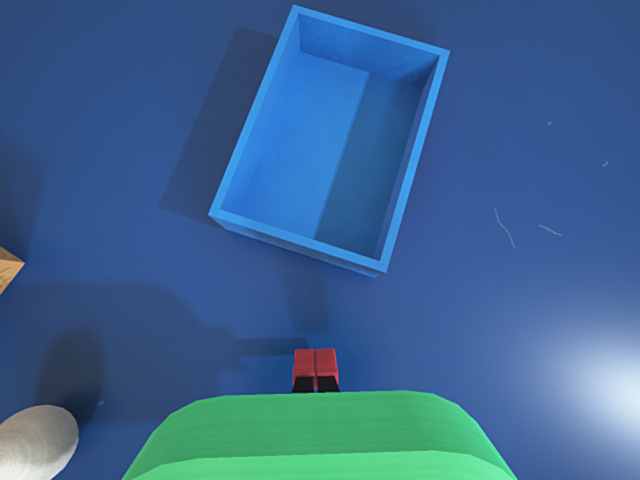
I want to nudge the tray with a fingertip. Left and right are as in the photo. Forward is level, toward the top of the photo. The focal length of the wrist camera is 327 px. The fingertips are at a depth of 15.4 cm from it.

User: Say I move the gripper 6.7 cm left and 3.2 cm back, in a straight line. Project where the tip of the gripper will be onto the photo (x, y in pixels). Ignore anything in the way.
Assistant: (164, 431)

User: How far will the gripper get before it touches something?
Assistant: All the way

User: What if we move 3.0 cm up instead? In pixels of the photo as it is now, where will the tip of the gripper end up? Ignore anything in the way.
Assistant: (315, 369)
